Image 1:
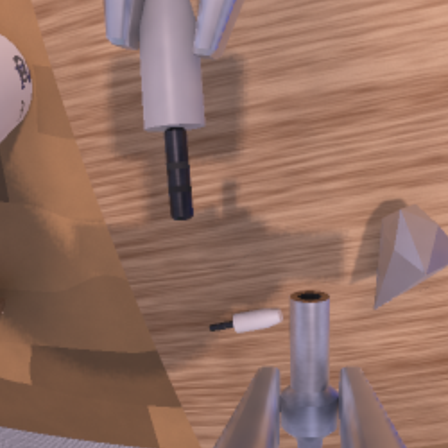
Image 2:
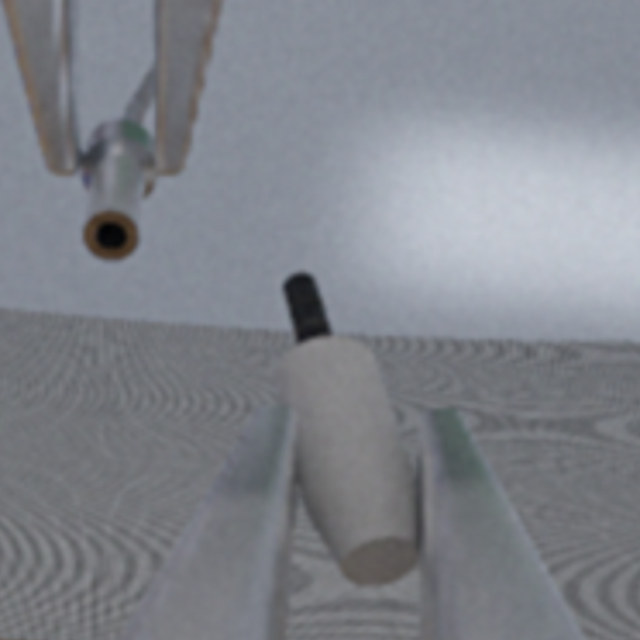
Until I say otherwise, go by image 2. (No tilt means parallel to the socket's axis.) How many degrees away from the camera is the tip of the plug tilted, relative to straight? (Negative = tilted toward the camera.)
-8.7°
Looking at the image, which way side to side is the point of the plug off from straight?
Left
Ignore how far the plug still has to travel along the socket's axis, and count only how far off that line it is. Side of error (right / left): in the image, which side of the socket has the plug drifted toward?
Right
